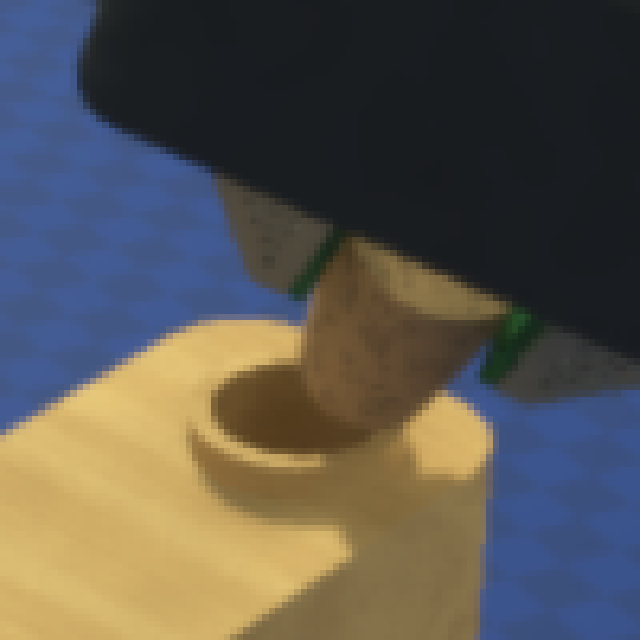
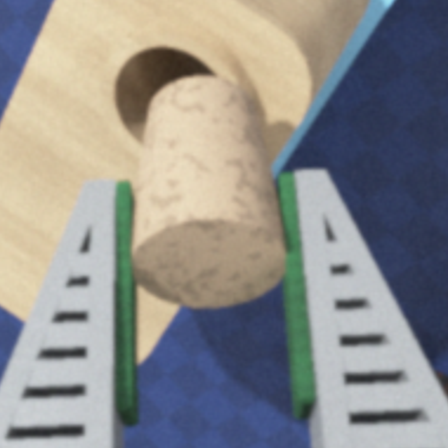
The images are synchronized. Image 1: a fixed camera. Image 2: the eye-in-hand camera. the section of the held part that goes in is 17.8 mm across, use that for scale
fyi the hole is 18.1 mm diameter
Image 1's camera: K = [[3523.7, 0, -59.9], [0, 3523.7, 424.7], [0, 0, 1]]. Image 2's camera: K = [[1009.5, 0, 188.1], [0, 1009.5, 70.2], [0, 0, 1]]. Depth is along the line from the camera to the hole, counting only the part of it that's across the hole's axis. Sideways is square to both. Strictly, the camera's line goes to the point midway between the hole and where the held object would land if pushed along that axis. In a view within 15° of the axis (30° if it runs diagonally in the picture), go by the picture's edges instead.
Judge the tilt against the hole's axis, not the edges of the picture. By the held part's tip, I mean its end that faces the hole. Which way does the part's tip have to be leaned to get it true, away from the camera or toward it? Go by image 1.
Toward
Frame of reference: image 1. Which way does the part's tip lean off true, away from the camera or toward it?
Away
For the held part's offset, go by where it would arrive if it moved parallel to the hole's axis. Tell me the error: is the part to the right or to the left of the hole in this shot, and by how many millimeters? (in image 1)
To the right, 7 millimeters
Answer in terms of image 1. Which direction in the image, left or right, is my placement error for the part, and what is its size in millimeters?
Right, 7 mm
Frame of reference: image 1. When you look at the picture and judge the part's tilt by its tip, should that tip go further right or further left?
The tip should go further right.
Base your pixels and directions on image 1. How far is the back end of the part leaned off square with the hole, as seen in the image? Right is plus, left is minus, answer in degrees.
16°
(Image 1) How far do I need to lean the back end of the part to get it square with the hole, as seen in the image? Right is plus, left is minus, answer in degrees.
-16°
